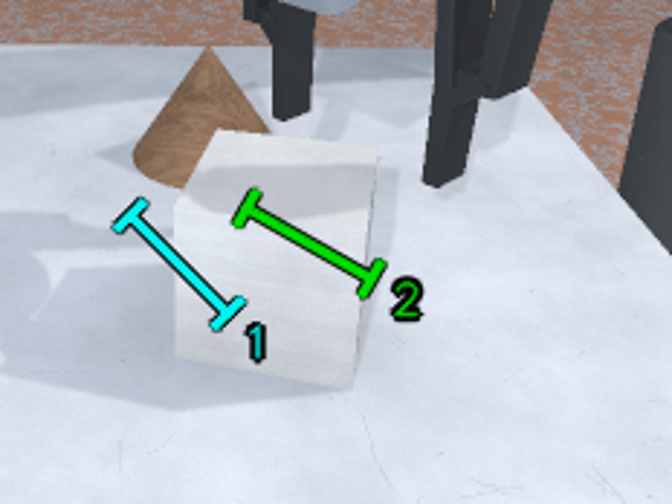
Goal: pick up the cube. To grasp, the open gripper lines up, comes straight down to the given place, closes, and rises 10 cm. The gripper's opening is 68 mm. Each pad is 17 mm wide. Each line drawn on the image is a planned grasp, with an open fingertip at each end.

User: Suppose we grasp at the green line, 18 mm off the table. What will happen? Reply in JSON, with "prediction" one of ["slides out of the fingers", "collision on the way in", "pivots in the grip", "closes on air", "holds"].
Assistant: {"prediction": "collision on the way in"}
